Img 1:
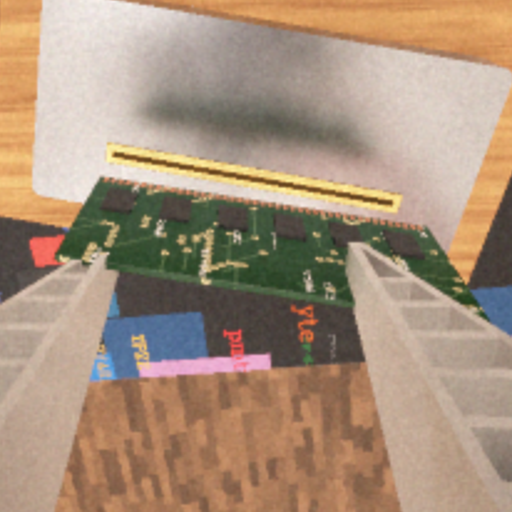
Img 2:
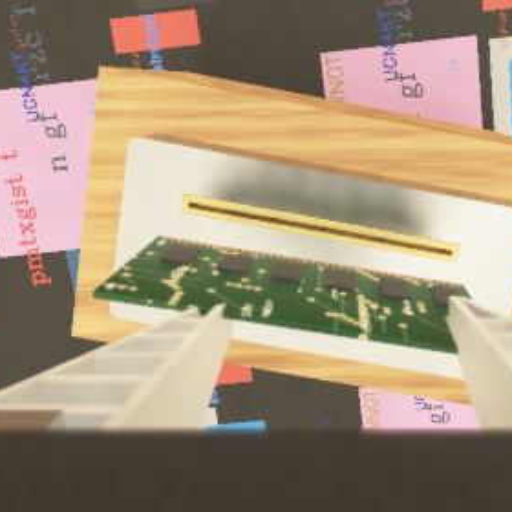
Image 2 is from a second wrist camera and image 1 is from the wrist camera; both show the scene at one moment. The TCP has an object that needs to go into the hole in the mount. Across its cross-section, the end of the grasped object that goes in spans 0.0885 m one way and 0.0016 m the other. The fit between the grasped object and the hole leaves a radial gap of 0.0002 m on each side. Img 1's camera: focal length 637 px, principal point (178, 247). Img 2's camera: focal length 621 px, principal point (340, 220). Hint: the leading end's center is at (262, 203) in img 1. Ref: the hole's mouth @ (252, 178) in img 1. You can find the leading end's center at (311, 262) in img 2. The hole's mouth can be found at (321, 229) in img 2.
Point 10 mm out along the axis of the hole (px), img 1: (253, 190)
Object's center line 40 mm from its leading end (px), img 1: (269, 273)
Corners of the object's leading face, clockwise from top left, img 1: (108, 176), (419, 224), (417, 230), (107, 182)
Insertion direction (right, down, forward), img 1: [0.08, -0.43, 0.90]
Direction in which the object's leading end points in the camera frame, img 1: [0.08, -0.43, 0.90]
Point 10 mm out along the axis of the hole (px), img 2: (320, 236)
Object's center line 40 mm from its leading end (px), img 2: (303, 313)
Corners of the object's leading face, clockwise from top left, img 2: (166, 236), (455, 283), (454, 288), (165, 242)
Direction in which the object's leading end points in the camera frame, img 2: [0.00, -0.22, 0.98]
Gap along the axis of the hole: 28.7 mm
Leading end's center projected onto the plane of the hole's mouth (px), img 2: (315, 238)
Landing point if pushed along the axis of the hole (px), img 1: (259, 169)

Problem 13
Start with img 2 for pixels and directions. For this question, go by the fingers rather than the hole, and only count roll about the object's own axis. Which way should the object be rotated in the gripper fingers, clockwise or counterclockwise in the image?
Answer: Counterclockwise

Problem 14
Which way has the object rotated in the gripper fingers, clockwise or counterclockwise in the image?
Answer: Clockwise

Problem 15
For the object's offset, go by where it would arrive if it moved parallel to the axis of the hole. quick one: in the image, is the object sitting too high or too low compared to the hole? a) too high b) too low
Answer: b

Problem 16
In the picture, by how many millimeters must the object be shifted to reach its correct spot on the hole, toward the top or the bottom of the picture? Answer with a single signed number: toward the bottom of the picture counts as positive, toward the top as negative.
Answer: -3.1 mm

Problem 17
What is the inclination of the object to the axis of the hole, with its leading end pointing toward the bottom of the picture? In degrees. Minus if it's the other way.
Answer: 0

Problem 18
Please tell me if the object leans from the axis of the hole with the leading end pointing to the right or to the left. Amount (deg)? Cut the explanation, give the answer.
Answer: 0°

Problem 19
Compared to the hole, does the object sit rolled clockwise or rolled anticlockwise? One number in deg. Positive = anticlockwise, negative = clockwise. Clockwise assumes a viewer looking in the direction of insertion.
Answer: +1
